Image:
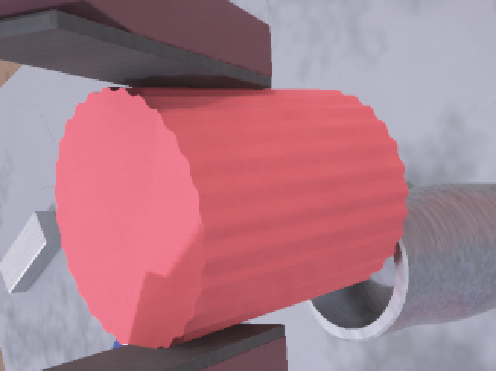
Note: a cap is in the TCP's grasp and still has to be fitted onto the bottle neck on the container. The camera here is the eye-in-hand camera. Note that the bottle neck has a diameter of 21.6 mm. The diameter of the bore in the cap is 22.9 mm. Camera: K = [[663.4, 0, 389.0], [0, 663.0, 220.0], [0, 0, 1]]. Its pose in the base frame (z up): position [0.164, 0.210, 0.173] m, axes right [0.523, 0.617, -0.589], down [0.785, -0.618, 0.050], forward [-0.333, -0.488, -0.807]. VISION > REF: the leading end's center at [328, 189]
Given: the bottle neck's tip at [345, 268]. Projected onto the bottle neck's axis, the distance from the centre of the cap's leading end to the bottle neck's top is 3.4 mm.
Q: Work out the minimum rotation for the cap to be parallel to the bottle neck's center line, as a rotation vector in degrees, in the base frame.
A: [-5, -3, 0]

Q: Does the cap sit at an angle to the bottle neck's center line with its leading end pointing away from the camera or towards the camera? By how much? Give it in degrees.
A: 2° towards

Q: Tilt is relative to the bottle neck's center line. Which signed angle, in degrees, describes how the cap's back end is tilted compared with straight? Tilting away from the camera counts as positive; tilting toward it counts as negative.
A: +2°

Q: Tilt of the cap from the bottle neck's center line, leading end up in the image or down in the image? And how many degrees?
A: 5° up

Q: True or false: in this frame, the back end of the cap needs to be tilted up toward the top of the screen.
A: True

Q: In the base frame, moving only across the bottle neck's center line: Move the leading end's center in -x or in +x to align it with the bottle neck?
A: +x

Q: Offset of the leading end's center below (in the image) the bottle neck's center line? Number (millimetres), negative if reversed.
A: -11.6

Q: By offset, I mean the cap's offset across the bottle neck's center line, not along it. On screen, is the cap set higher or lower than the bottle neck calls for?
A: higher

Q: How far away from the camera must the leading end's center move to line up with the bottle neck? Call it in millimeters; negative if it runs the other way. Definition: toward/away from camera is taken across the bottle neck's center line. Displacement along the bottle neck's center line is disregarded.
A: +1.1

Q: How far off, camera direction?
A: 1.1 mm too close to the camera.

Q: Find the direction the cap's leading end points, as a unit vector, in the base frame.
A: [-0.06, 0.08, -0.99]
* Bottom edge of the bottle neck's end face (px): [352, 339]
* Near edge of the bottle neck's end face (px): [403, 266]
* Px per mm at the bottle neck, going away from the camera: 5.3
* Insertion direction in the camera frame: [0.59, -0.05, 0.81]
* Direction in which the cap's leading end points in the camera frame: [0.61, -0.15, 0.78]
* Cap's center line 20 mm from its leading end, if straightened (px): [214, 191]
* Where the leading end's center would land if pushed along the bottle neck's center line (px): [344, 188]
